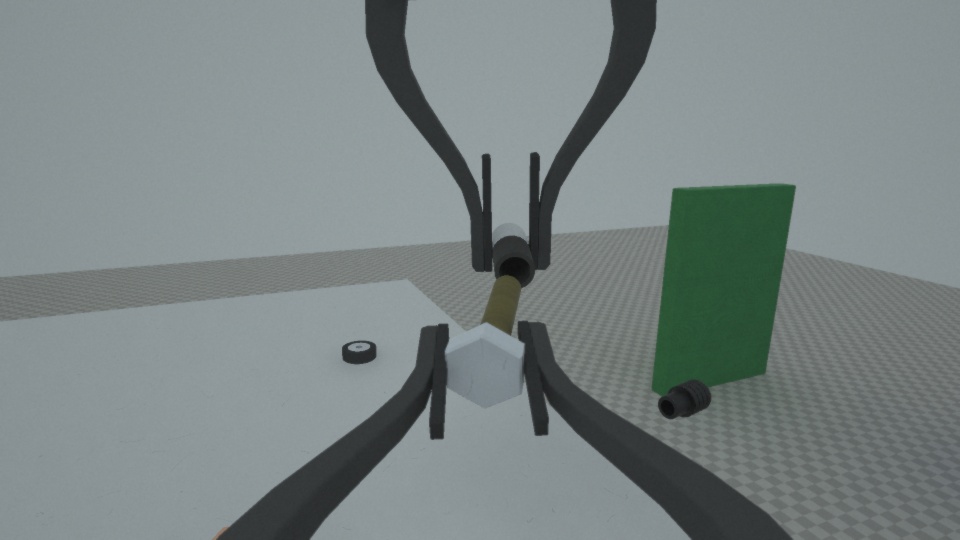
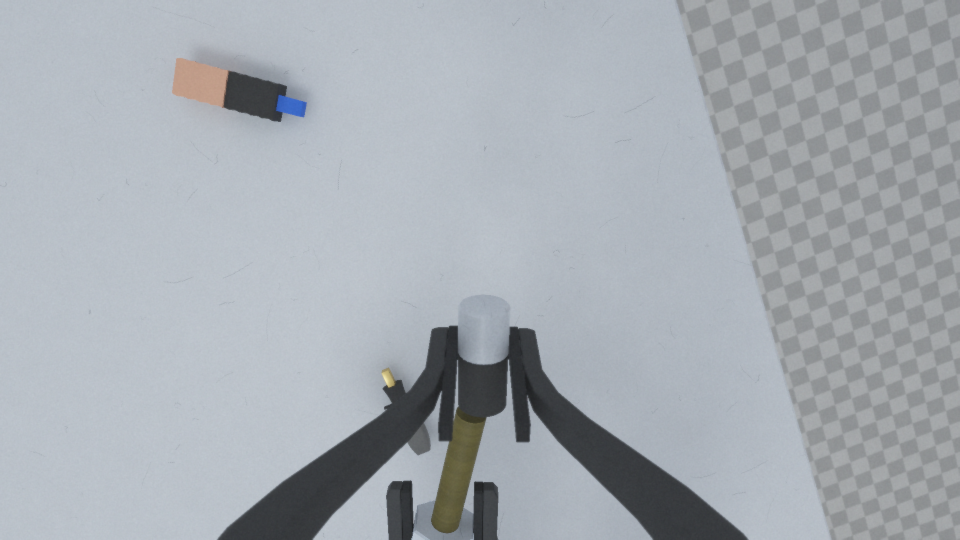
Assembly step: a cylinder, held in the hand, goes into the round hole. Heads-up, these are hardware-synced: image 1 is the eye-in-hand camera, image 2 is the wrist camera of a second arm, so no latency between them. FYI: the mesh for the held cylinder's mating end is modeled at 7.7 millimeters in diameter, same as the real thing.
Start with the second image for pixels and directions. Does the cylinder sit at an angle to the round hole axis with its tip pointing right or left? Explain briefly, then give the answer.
Tip at (471, 413)
30 mm back along its center line: (449, 505)
If it were straight, that would be at (470, 506)
The difference has a component of 21.2 px left
At about 3.76 px/mm, that's 21.2 / 3.76 = 5.6 mm
Its back end leans asin(5.6 / 30) = 11° that way, so its tip points right
Final answer: Right
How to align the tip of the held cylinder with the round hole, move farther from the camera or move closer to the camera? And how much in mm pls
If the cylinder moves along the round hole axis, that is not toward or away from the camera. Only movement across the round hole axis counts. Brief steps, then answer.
The second image: tip at (471, 413), round hole at (482, 402)
The first image: tip at (507, 288), round hole at (514, 271)
Let g be the gap along the axis, d the offset away from the second image's camera, and s the offset to the right in the second image
s ≈ -2.5 mm
In the second image it looks 2.7 mm out along the axis: 0.81 g - 0.58 d - 0.01 s = 2.7
In the first image it looks 4.2 mm out along the axis: 0.41 g + 0.9 d + 0.16 s = 4.2
Solving: g = 5.2 mm, d = 2.7 mm
Final answer: 2.7 mm closer
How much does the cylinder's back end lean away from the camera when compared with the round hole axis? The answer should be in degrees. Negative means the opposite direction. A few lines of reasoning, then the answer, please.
Tip at (471, 413)
30 mm back along its center line: (449, 505)
If it were straight, that would be at (470, 506)
The difference has a component of 0.7 px closer to the camera
At about 2.9 px/mm, that's 0.7 / 2.9 = 0.2 mm
Its back end leans asin(0.2 / 30) = 0° that way
Final answer: 0
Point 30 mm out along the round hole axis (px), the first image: (525, 323)
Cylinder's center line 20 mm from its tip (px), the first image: (497, 323)
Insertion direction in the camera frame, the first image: [-0.02, -0.40, 0.91]
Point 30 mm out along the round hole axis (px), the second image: (480, 499)
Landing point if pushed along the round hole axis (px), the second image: (471, 395)
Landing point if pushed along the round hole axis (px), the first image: (506, 280)
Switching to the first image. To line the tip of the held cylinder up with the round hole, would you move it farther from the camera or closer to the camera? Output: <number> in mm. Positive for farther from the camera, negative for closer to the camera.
-2.3
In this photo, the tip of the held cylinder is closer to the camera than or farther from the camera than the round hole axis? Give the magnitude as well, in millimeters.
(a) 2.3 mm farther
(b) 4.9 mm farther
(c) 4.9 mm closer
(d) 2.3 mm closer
a
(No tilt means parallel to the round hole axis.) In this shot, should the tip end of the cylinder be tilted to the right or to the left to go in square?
It should be tilted to the left.
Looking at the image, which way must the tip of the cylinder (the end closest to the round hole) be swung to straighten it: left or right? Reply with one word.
left
